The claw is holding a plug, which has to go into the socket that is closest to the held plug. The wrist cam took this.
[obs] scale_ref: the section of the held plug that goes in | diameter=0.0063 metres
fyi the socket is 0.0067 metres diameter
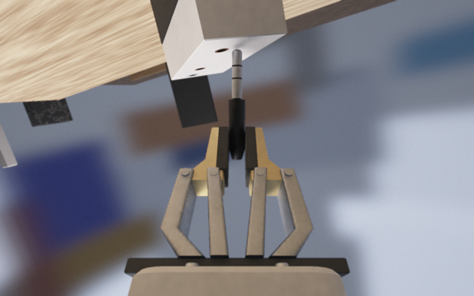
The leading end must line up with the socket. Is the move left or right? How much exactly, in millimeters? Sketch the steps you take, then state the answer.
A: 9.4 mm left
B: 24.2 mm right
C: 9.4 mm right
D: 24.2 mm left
Leading end at [237, 50], socket at [221, 50]
Gap along the axis ≈ 2.0 mm
Pushed straight in, it lands at [236, 47]
Its miss has a component of 15.1 px right
Scale that way ≈ 1.61 px/mm
Offset = 15.1 / 1.61 = 9.4 mm
Final answer: A
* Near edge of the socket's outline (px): [221, 49]
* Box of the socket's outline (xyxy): [216, 48, 226, 52]
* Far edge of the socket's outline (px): [222, 51]
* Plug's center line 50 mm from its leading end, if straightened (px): [252, 128]
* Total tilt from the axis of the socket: 12°
